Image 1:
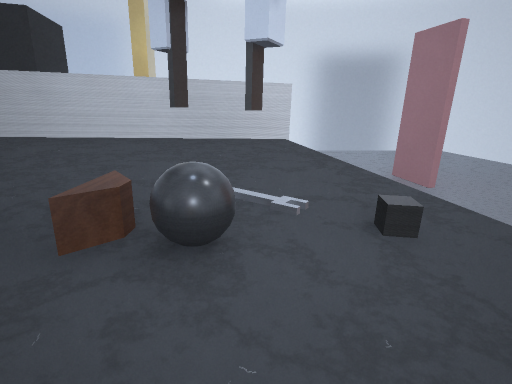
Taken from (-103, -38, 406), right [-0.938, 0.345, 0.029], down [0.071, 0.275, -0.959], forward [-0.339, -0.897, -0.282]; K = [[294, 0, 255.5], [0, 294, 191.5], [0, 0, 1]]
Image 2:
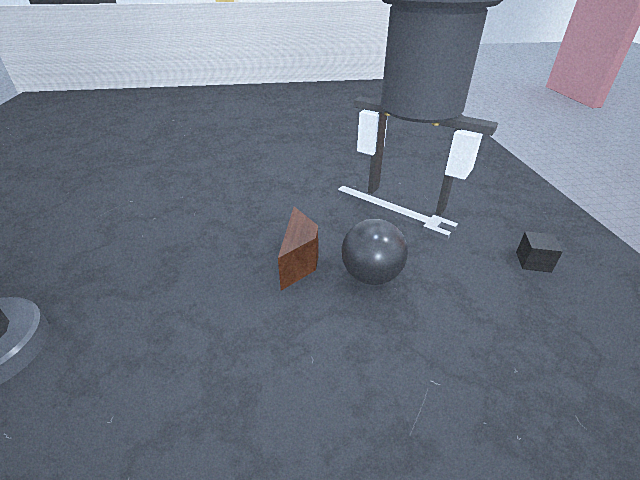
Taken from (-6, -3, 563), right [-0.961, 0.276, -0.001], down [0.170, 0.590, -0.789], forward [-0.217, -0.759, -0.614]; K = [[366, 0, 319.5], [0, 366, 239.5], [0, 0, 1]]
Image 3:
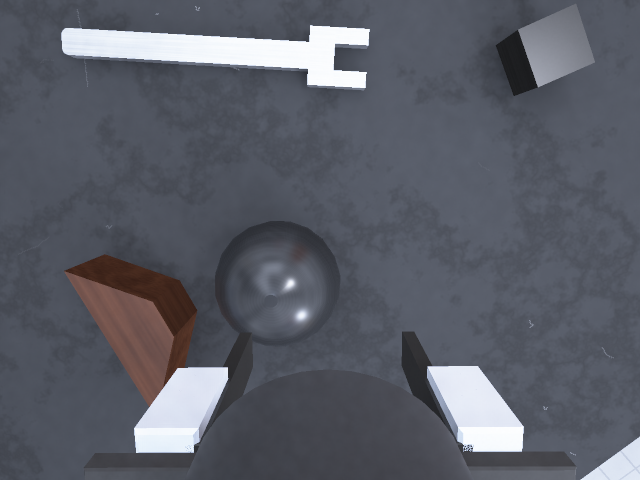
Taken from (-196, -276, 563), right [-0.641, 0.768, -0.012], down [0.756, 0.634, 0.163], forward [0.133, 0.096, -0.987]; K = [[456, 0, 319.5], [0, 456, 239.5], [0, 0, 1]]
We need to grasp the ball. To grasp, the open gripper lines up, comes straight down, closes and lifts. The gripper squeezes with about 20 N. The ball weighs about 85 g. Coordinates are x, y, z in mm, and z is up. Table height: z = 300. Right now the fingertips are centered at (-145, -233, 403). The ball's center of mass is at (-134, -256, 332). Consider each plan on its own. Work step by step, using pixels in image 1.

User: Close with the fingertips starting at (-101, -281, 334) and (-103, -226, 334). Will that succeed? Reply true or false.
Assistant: Open fingertips: (148, 194) and (152, 218)
Their height above the table: 34 mm
Way in: clear.
The fingers overlap it by 18 mm from their tips.
They meet a corner or a slope.
That's too steep for friction to hold.
Answer: false

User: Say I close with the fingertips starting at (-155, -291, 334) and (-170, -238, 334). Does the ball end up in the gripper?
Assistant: Open fingertips: (211, 188) and (245, 205)
Their height above the table: 34 mm
Way in: clear.
The fingers overlap it by 20 mm from their tips.
They only catch its edge, so the first finger pushes it aside.
Answer: No.

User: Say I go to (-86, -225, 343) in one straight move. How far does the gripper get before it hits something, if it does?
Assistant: Path of the gripper's tip: (213, 108) to (122, 208)
Height above the table: 103 mm to 43 mm
Nothing is in the way.
Answer: All the way
